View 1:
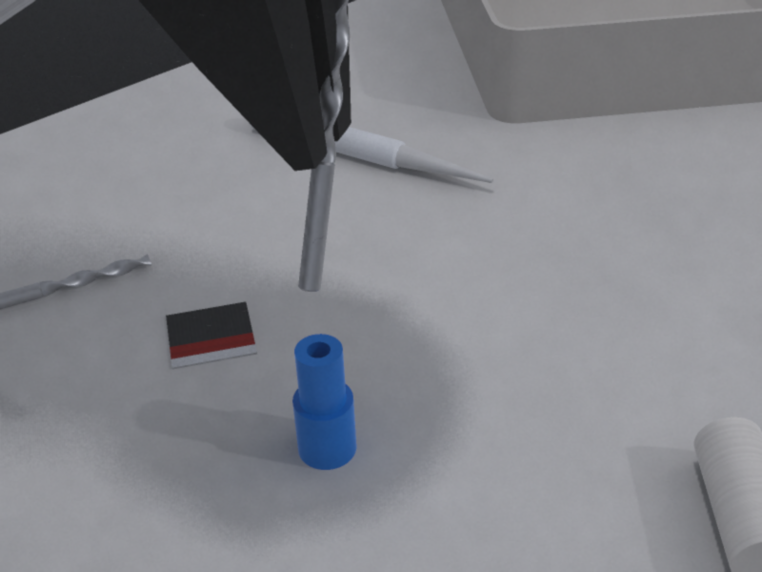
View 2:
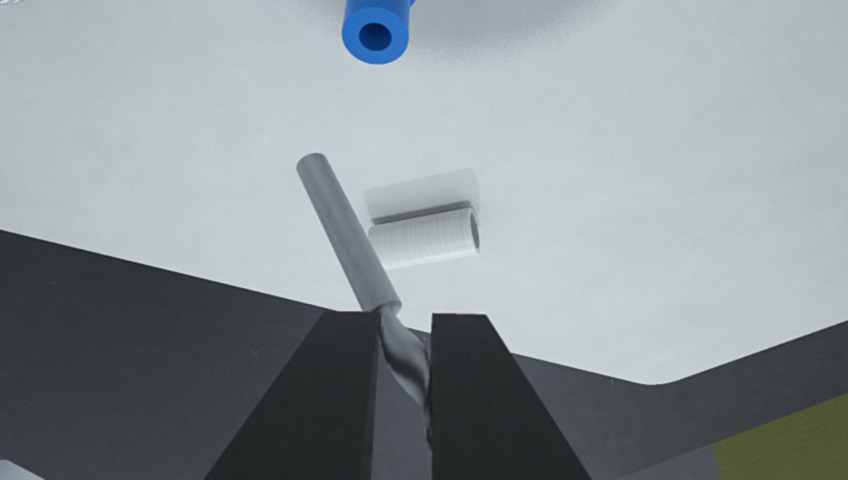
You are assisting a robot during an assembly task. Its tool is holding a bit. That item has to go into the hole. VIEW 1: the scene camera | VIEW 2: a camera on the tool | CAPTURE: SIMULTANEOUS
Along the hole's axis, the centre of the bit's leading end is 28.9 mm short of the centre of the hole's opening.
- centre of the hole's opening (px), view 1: [318, 349]
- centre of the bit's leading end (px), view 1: [309, 289]
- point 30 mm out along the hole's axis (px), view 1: [310, 260]
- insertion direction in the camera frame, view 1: [0.03, 0.78, 0.63]
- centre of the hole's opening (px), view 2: [375, 37]
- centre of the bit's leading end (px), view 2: [310, 162]
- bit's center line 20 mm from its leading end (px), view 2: [355, 253]
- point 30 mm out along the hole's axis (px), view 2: [365, 153]
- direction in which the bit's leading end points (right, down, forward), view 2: [-0.44, -0.75, 0.50]
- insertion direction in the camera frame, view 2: [0.00, -0.83, 0.56]
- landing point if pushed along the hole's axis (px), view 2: [328, 52]
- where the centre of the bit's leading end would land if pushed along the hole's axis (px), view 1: [317, 376]

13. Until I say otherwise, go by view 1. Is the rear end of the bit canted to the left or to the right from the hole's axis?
right

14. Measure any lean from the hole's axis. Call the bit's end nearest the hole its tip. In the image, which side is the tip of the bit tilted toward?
Left

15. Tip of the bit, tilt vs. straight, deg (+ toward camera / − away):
24°

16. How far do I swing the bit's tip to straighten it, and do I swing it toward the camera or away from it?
24°, away from the camera

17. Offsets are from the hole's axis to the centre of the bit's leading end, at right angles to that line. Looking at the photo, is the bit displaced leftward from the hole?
Yes

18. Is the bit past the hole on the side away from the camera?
No

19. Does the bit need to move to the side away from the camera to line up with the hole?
Yes

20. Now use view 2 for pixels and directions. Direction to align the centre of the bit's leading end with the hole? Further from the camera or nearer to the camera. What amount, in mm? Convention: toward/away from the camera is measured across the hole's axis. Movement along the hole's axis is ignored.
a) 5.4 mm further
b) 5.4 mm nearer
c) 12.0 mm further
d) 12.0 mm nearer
b

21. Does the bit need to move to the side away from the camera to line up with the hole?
No
